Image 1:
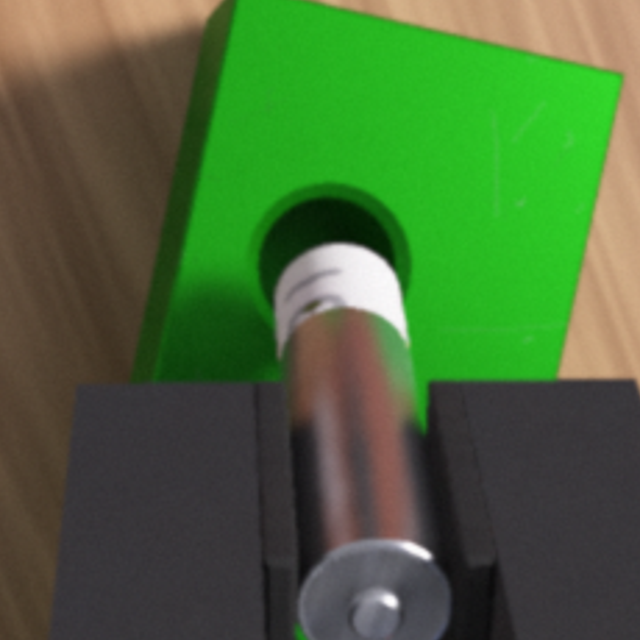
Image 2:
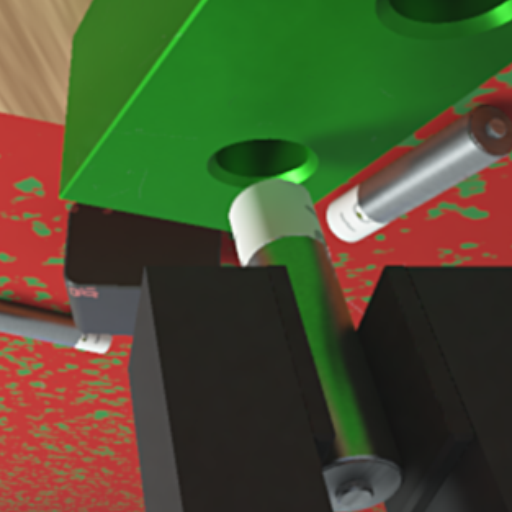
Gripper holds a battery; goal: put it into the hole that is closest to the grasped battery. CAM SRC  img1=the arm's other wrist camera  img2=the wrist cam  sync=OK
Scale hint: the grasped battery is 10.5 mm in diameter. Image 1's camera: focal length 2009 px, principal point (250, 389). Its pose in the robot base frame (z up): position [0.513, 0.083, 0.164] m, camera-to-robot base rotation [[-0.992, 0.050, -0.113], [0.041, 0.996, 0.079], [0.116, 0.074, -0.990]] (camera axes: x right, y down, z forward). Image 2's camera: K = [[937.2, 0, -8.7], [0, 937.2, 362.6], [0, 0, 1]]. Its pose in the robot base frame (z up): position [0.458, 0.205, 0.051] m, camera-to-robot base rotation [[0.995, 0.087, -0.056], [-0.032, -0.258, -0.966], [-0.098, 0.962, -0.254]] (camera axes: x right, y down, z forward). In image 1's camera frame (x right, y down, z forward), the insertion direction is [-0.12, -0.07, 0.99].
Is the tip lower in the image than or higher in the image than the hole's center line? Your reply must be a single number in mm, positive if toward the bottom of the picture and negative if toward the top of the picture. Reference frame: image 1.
3
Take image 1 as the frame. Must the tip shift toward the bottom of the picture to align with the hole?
no
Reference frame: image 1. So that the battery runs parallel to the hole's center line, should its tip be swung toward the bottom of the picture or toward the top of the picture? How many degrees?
down, 26 deg
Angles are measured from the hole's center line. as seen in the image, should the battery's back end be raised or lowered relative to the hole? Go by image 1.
it should be raised.
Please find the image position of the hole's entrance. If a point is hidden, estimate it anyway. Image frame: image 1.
(329, 266)
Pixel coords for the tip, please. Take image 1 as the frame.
(336, 298)
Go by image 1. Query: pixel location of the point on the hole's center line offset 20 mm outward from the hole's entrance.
(368, 270)
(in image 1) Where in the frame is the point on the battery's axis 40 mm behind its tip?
(370, 573)
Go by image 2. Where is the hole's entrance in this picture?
(261, 165)
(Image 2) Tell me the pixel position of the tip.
(269, 208)
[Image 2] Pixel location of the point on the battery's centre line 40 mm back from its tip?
(342, 455)
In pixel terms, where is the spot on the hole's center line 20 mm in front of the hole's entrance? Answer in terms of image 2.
(257, 302)
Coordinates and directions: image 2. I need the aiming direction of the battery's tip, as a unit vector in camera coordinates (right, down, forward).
[0.00, -0.76, 0.65]
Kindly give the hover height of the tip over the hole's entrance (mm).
8 mm
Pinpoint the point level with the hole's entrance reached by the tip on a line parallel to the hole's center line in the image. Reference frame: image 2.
(270, 156)
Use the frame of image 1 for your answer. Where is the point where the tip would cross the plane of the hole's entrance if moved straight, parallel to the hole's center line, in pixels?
(323, 296)
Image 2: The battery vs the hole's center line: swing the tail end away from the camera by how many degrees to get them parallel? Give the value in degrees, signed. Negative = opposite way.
24
